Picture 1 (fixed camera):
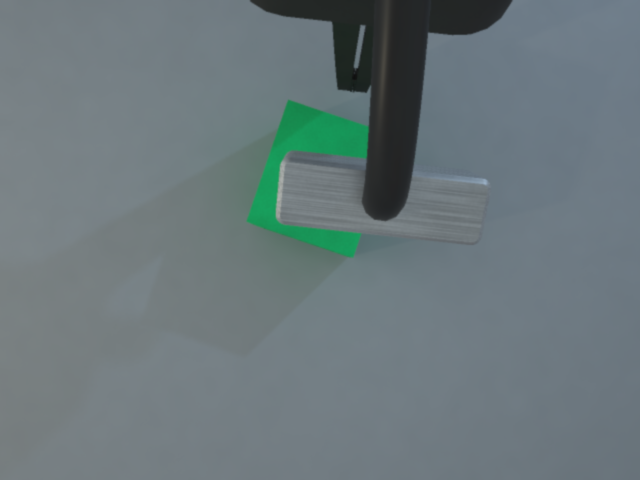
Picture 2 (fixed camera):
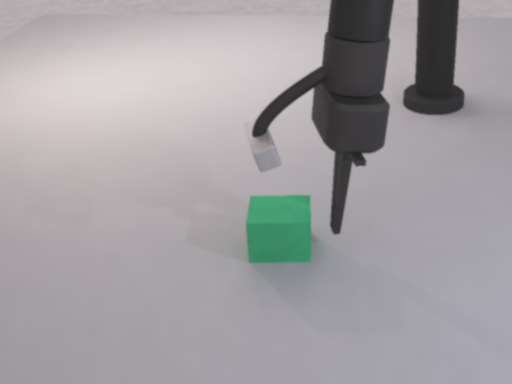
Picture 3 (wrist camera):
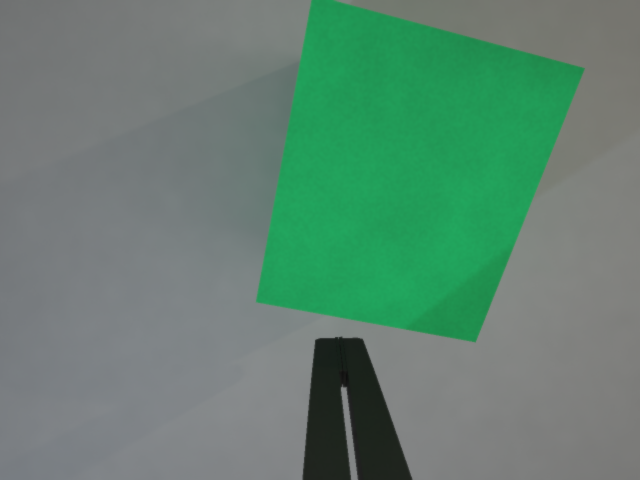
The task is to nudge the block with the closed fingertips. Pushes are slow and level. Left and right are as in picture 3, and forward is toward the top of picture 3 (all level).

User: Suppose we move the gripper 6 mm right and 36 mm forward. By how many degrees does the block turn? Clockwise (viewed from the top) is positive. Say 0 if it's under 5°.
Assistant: 0
